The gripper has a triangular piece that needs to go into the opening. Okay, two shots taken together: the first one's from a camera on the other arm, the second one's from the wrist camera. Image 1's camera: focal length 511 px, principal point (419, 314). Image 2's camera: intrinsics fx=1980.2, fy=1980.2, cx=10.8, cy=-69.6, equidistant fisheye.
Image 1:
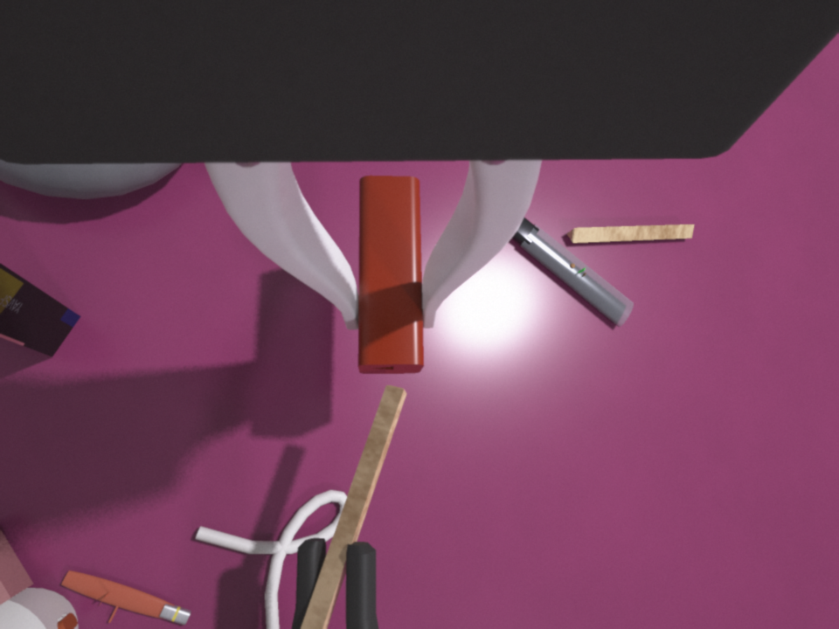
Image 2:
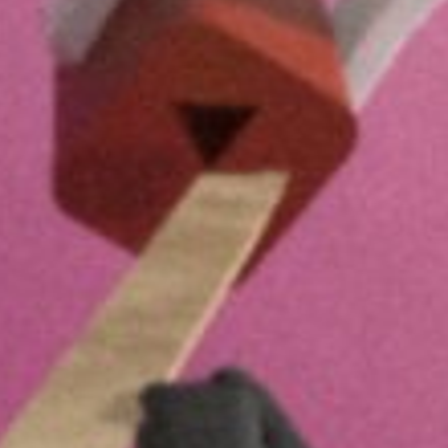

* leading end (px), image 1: (399, 388)
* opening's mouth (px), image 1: (386, 368)
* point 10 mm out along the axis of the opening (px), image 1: (386, 400)
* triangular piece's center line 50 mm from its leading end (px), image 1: (342, 553)
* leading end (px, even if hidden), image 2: (248, 197)
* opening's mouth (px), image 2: (212, 127)
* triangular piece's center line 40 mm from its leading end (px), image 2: (128, 381)
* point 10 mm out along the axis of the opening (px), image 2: (220, 186)
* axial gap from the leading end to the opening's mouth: 6.2 mm
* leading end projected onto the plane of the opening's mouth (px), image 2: (242, 161)
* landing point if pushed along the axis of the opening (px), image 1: (399, 368)
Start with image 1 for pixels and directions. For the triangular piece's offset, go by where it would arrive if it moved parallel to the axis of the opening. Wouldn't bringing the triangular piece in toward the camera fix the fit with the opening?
Yes
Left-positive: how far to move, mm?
4.0 mm
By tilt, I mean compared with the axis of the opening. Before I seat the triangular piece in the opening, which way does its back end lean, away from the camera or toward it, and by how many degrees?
Toward the camera, by 2 degrees.
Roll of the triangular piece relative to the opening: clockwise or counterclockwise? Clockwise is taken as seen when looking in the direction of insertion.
counterclockwise
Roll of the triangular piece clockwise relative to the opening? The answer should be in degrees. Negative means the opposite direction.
-11
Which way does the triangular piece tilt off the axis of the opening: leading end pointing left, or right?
right
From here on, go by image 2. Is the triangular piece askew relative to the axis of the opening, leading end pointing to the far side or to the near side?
far side
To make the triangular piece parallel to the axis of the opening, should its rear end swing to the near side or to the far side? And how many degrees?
far side, 14 degrees
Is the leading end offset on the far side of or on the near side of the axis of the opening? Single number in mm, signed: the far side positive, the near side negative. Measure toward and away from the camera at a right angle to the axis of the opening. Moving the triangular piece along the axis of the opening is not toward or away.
3.6
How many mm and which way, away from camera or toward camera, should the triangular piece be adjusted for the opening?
3.6 mm toward the camera.
